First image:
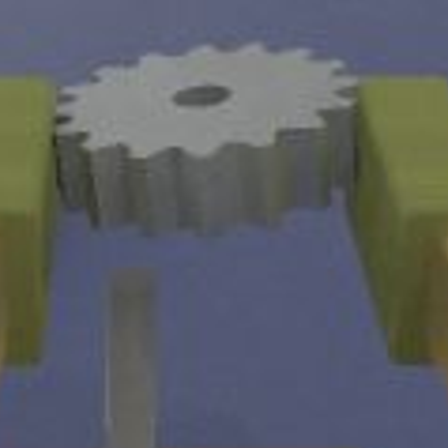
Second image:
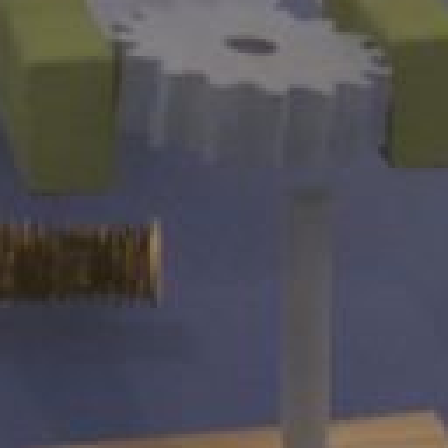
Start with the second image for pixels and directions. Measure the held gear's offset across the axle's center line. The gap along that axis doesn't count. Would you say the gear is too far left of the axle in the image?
Yes
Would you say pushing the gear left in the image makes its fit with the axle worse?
Yes
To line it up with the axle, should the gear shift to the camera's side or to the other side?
the other side
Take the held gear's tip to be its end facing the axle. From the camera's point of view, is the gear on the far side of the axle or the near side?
The near side
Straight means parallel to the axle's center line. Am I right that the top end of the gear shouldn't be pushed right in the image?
Yes
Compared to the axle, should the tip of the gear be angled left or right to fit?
Right.
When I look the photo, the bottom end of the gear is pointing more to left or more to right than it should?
left
